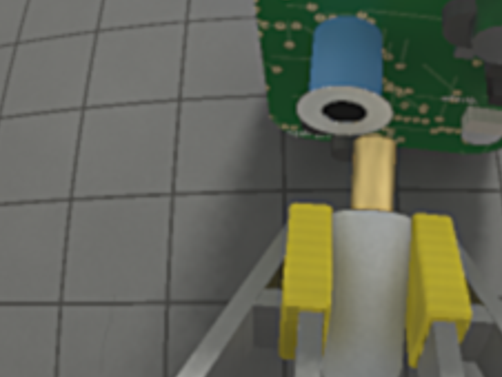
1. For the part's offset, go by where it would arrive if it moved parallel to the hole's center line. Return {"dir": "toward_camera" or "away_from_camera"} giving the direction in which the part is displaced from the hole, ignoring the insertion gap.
{"dir": "away_from_camera"}

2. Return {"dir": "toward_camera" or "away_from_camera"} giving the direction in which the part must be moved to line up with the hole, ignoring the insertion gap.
{"dir": "toward_camera"}

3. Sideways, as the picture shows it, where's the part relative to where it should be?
Too far right

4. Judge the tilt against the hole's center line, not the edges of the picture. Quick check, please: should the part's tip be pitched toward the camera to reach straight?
No

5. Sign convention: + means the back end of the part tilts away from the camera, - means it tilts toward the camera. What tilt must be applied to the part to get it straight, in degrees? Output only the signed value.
-10
